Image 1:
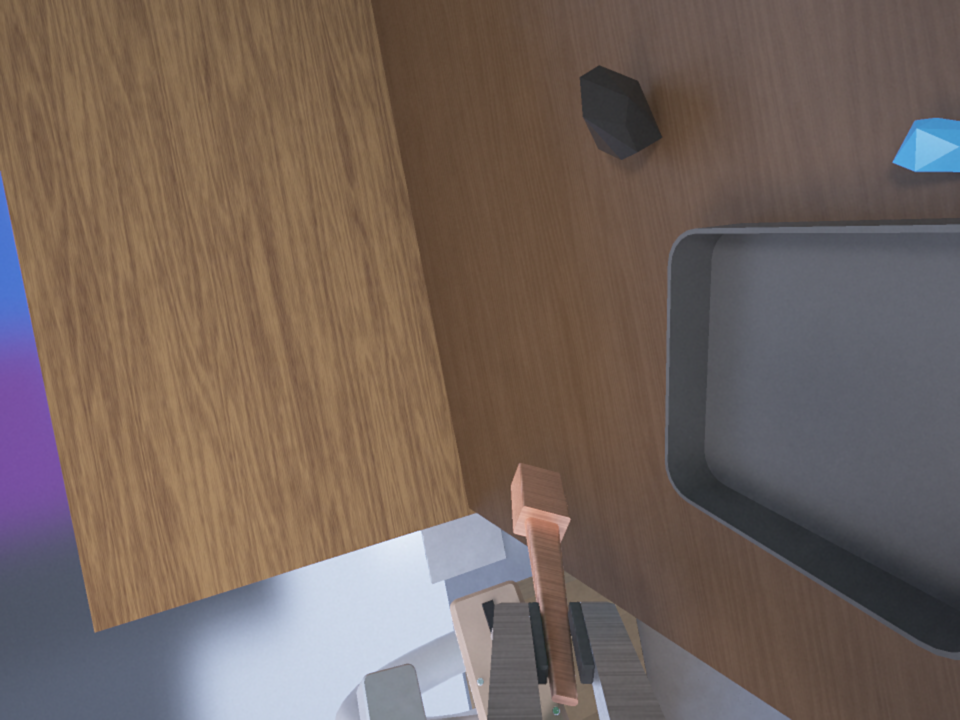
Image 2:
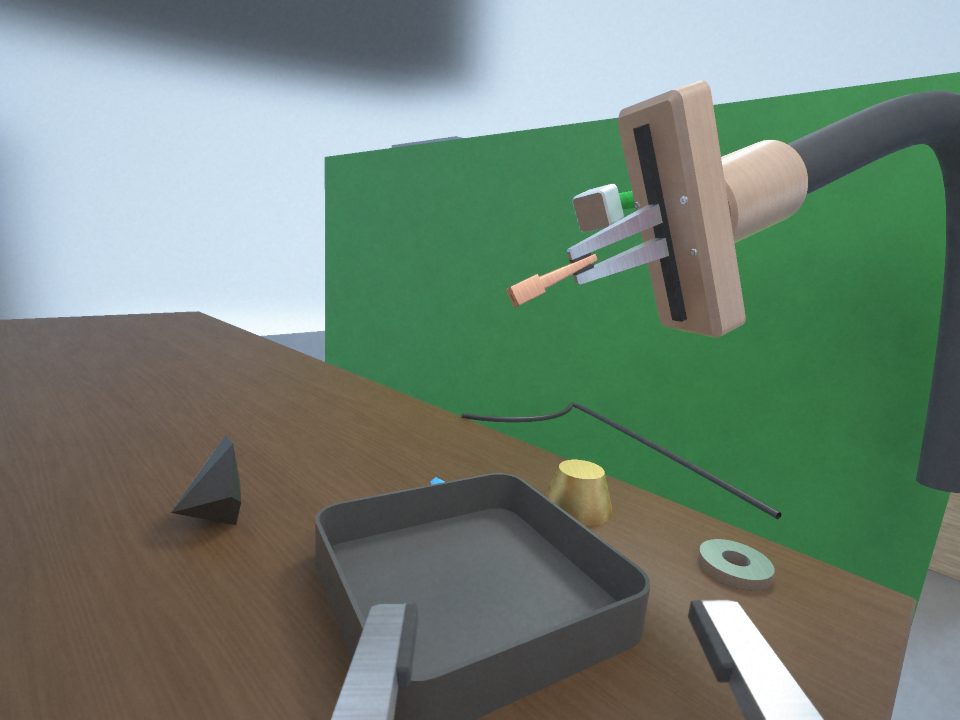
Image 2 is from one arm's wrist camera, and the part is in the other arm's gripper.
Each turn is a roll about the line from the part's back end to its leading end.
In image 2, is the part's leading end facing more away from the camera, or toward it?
toward
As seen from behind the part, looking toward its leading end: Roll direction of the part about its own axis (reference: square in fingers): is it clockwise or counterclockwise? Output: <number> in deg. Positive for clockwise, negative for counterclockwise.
+16.4
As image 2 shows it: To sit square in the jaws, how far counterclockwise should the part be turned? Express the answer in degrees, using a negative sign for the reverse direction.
-16.4
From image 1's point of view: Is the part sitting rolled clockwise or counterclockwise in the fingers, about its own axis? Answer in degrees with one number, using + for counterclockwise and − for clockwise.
-16.4
